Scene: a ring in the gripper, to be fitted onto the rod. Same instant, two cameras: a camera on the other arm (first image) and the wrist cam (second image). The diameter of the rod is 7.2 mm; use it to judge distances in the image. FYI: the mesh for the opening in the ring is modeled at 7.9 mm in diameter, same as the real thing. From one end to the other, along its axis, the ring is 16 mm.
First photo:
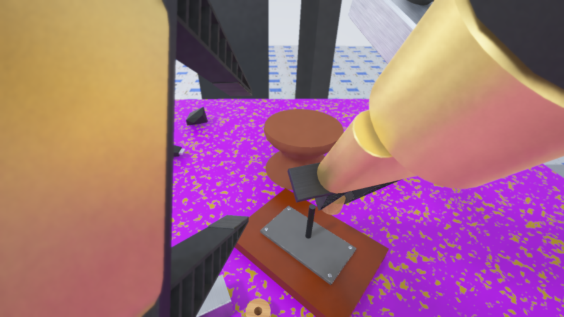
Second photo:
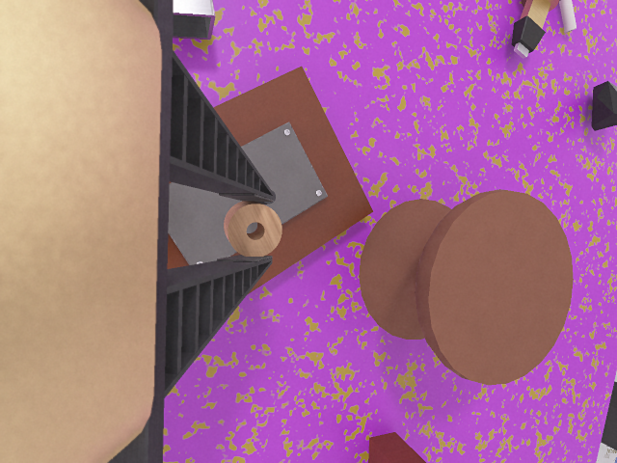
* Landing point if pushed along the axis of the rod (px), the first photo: (328, 211)
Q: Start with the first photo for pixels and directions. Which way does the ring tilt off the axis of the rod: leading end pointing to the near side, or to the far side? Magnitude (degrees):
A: Near side, 3.4°
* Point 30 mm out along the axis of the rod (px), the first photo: (315, 186)
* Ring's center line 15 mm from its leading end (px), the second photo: (255, 230)
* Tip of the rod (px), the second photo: (268, 196)
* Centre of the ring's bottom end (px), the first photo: (329, 206)
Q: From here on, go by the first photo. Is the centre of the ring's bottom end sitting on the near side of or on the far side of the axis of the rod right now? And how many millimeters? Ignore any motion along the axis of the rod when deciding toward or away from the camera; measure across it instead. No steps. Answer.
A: Near side, 2 mm
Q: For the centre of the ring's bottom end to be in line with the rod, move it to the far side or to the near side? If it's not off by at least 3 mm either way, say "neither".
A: neither
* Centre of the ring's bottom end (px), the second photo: (249, 225)
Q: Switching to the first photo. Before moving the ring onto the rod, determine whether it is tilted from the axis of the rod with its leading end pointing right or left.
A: Left
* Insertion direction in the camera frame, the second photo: [-0.35, -0.05, 0.93]
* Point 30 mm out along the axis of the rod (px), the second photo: (286, 192)
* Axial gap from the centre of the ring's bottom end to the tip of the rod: 7 mm
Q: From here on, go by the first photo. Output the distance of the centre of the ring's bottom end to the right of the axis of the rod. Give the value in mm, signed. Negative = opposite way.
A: 18
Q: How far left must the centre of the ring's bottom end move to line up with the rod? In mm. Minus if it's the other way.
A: 18
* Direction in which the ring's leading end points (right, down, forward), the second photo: [-0.33, -0.19, 0.92]
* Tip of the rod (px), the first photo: (312, 206)
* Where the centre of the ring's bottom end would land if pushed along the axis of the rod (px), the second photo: (246, 224)
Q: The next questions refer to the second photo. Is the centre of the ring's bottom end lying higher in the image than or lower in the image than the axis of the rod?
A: Lower
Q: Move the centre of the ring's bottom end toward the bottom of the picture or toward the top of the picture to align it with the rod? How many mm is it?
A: Up, 14 mm
